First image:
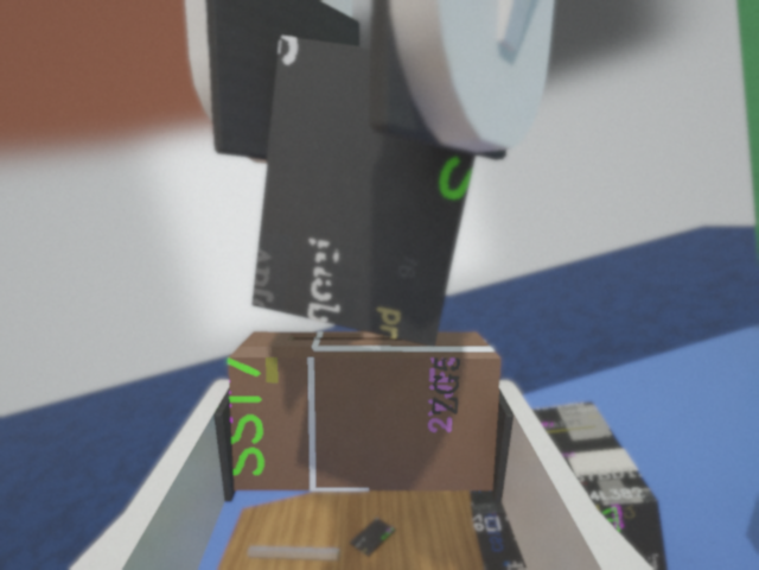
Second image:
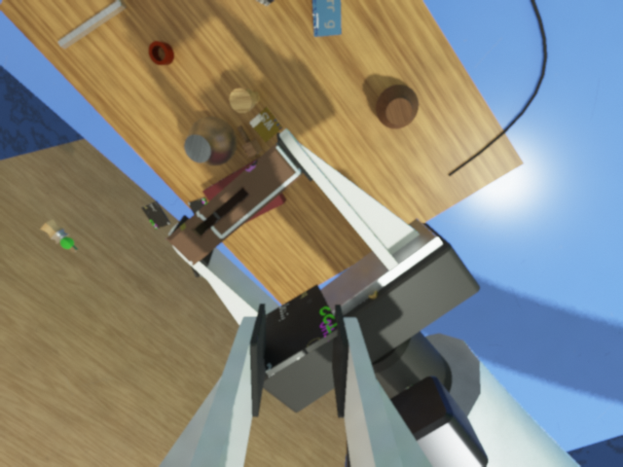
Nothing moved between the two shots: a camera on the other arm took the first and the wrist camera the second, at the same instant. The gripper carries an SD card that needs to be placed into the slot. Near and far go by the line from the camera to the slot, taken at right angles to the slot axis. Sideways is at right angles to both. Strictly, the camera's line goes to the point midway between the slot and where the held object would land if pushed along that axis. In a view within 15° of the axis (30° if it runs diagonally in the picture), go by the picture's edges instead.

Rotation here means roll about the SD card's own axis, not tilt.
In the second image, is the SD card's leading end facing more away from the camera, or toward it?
away
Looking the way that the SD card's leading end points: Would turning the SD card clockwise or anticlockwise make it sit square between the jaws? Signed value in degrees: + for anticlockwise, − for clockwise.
-30.5
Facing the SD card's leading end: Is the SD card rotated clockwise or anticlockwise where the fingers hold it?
clockwise
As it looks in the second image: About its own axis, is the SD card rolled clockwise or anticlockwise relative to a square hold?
anticlockwise
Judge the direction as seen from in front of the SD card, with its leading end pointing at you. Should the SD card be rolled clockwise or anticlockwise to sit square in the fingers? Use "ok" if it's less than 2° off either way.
anticlockwise
